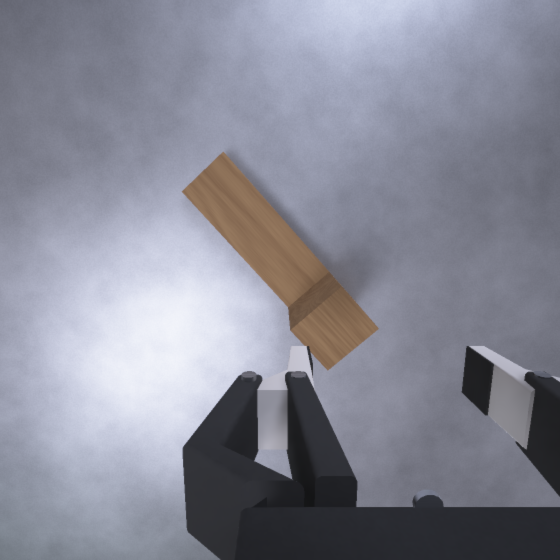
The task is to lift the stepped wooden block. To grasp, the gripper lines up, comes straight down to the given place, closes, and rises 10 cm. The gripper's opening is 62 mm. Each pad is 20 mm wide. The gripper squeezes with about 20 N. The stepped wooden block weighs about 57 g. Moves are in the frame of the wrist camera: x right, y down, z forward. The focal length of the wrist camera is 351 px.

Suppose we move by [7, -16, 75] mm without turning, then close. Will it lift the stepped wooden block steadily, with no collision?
No
